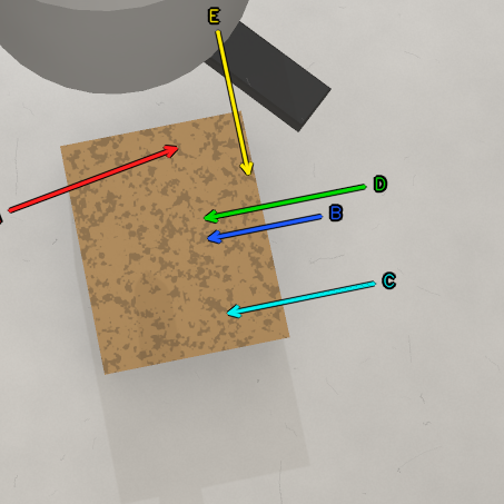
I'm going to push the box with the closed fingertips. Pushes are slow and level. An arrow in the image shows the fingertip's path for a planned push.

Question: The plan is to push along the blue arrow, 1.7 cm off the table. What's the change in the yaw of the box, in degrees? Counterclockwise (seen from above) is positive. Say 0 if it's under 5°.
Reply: 0
